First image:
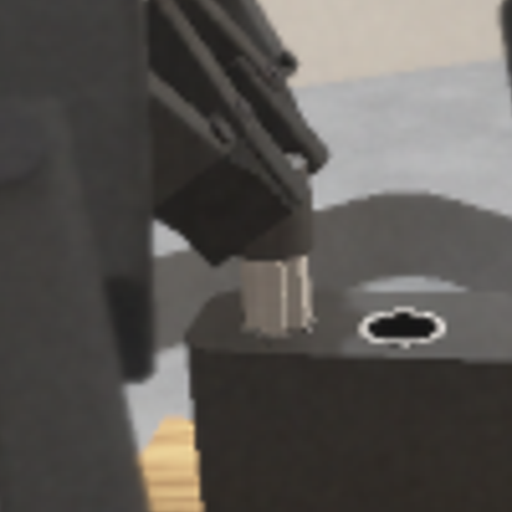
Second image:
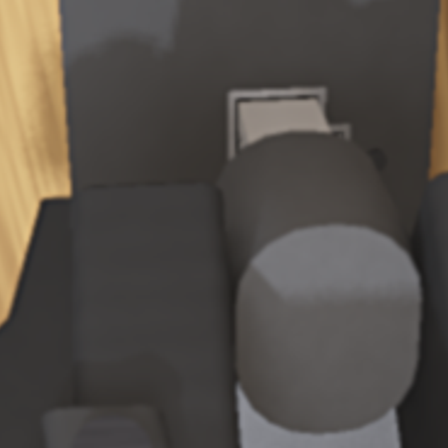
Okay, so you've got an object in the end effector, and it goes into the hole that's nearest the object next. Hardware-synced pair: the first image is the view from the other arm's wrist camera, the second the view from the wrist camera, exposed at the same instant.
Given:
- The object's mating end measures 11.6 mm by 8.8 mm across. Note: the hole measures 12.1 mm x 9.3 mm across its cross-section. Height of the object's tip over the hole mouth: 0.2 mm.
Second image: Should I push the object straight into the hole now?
Yes. It's lined up and straight, so guide it straight in.
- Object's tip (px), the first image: (279,323)
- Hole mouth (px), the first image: (279,324)
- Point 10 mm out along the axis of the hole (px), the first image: (274,275)
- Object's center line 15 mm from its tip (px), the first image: (272,249)
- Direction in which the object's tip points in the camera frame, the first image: [0.10, 0.98, 0.15]
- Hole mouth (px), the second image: (276,163)
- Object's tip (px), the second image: (276,164)
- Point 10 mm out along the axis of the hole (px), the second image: (289,206)
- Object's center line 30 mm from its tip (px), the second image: (323,319)
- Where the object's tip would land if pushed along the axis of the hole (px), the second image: (276,163)
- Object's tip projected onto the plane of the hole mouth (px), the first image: (279,324)
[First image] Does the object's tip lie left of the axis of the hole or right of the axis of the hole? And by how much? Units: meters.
0.000 m
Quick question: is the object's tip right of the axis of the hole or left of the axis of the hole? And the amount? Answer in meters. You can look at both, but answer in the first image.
0.000 m
